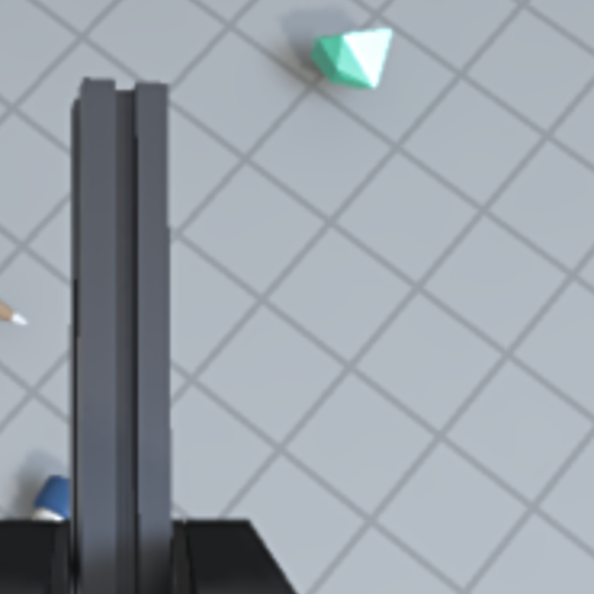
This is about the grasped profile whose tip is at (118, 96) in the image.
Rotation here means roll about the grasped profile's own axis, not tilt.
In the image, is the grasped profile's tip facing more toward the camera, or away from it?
away
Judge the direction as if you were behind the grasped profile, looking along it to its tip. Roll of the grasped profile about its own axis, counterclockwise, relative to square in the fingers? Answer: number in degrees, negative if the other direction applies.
-10
